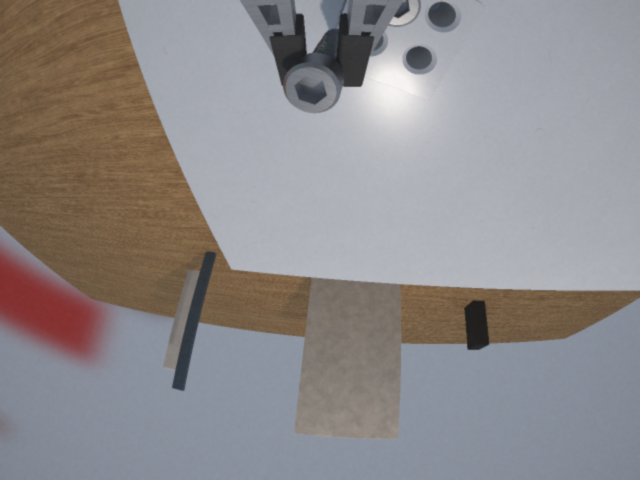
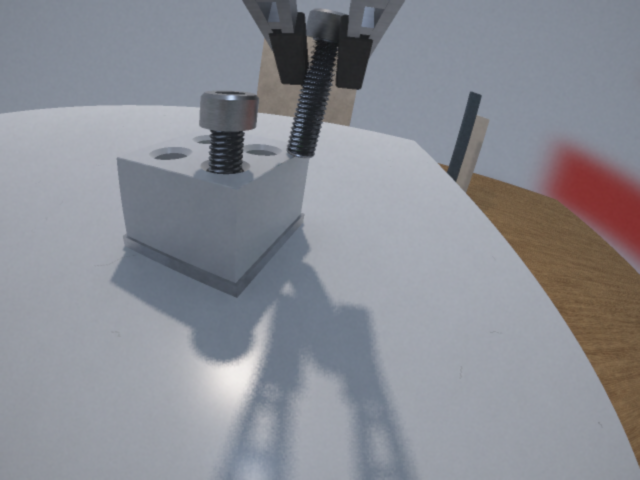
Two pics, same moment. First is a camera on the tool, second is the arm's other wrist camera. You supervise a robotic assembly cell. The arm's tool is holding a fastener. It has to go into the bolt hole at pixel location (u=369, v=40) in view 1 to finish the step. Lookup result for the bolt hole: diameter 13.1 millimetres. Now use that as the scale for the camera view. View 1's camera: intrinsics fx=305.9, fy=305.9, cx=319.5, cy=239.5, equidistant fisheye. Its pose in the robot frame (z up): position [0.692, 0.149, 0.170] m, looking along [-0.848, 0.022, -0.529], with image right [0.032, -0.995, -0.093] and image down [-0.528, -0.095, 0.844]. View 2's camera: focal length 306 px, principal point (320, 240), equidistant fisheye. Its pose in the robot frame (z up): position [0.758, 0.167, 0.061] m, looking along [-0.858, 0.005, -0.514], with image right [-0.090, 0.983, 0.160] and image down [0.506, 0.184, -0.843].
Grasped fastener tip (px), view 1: (335, 39)
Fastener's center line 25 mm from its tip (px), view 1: (326, 57)
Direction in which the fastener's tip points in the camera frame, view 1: [0.18, -0.80, 0.57]
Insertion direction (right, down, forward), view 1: [0.09, -0.84, 0.53]
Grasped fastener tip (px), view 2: (300, 153)
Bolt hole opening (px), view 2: (261, 149)
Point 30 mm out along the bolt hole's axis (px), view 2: (270, 76)
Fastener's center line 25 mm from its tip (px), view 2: (314, 93)
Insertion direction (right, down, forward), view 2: [-0.16, 0.84, 0.51]
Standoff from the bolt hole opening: 0.7 mm
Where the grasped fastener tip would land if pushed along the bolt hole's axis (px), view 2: (299, 154)
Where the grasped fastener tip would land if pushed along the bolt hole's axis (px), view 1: (335, 39)

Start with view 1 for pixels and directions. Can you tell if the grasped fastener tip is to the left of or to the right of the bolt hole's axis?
Left

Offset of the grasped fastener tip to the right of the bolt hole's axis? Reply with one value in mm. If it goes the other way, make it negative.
-15.7

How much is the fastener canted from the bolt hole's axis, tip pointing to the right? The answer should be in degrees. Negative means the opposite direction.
5

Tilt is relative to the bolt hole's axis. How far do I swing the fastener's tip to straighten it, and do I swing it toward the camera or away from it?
3°, toward the camera

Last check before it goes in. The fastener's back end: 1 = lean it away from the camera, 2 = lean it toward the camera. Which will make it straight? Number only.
1

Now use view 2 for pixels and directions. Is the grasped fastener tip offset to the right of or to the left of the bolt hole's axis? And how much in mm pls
15.6 mm right

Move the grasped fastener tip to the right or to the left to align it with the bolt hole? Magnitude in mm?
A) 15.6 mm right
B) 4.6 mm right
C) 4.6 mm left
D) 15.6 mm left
D
